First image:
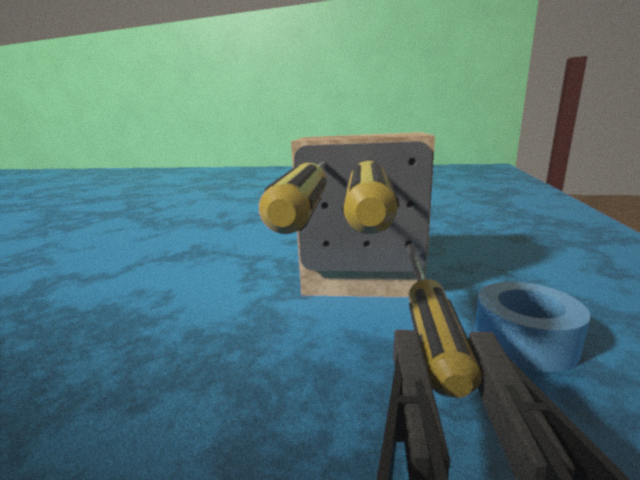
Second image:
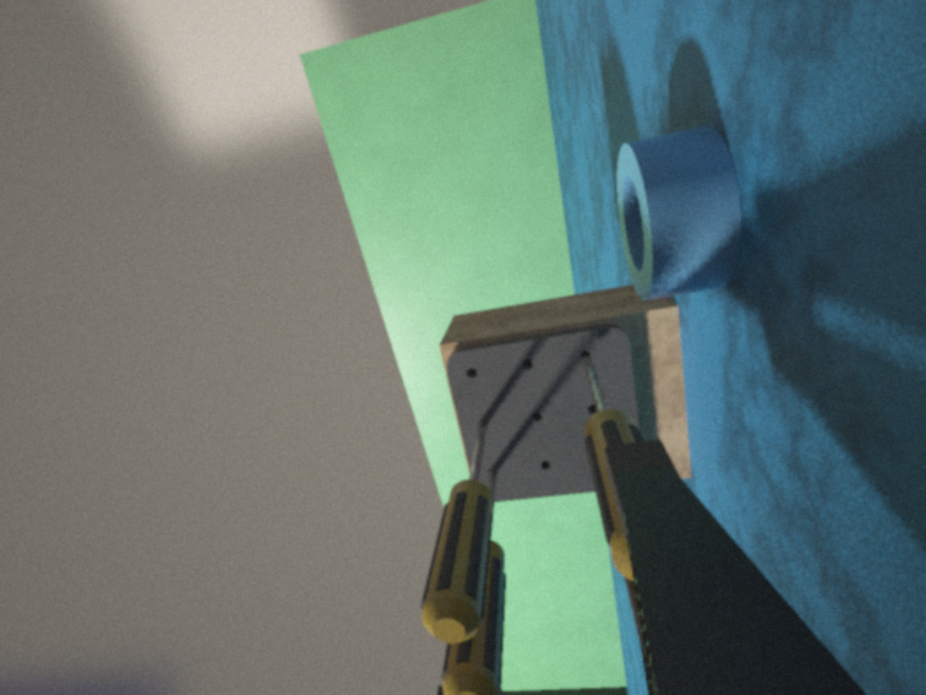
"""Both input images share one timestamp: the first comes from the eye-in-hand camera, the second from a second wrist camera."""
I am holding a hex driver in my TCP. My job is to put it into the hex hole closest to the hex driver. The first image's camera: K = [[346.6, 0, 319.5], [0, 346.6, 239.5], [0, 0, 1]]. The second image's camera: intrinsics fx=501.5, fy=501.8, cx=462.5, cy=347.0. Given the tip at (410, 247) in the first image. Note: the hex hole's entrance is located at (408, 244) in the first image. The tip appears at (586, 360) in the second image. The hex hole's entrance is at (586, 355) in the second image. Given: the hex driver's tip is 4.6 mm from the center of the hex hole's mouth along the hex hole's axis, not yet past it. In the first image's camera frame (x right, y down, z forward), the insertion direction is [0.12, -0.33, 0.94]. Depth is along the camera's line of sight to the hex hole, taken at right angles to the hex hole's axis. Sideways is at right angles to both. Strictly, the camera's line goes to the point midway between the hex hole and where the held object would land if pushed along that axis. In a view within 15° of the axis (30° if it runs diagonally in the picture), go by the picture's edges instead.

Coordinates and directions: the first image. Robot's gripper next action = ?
It's lined up and straight, so slide it straight in.
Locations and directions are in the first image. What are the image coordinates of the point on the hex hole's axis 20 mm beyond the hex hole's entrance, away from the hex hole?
(413, 258)
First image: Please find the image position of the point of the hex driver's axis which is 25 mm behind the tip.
(416, 266)
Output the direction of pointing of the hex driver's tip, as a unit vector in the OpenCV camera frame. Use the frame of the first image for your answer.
[0.13, -0.33, 0.94]
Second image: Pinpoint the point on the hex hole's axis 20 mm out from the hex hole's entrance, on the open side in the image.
(592, 376)
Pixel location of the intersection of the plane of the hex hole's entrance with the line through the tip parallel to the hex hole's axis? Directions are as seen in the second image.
(585, 355)
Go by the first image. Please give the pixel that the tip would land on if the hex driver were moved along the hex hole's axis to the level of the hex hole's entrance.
(409, 244)
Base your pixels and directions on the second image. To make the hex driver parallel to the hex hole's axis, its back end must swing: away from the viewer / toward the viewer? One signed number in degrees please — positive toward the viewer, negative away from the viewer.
0.4
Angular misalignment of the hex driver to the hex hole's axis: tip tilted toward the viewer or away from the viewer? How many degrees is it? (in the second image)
0.4 deg toward
